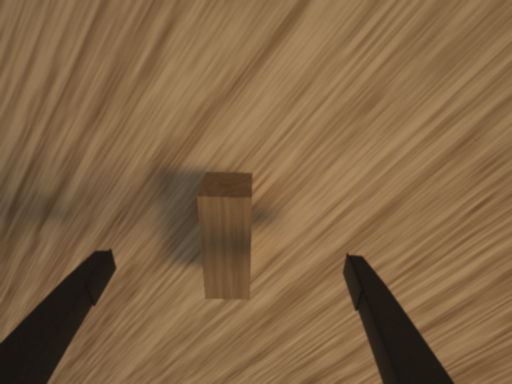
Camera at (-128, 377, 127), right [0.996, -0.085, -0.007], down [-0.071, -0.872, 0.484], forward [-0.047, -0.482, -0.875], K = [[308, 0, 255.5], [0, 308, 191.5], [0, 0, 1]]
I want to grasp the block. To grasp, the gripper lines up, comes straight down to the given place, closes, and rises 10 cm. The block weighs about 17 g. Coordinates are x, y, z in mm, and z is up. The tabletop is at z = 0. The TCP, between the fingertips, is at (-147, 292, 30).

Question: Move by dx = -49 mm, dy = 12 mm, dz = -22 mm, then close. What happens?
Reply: A finger hits the block on the way in.
